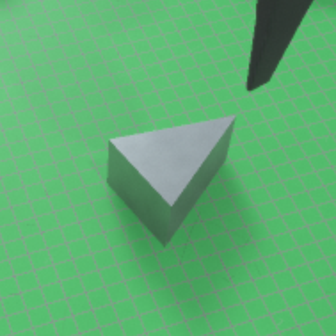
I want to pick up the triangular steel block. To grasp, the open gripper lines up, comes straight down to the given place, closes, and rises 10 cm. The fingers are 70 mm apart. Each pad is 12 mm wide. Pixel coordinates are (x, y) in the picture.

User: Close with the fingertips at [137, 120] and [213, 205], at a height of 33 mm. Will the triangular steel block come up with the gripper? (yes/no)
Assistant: yes
